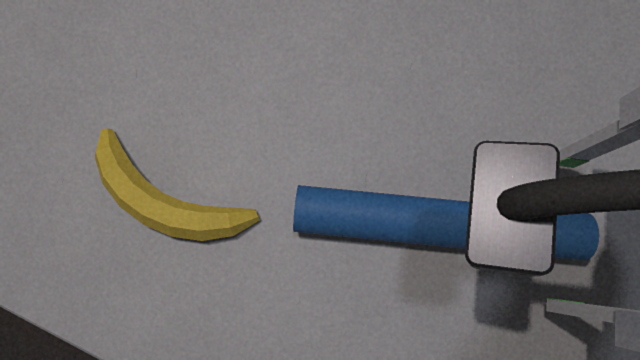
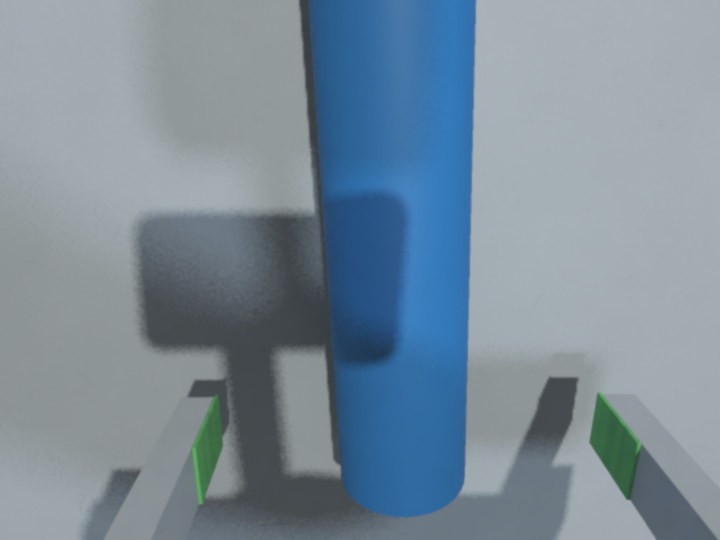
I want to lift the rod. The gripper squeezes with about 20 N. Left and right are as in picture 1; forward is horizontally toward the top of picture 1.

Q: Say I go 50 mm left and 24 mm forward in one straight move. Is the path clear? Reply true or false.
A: true
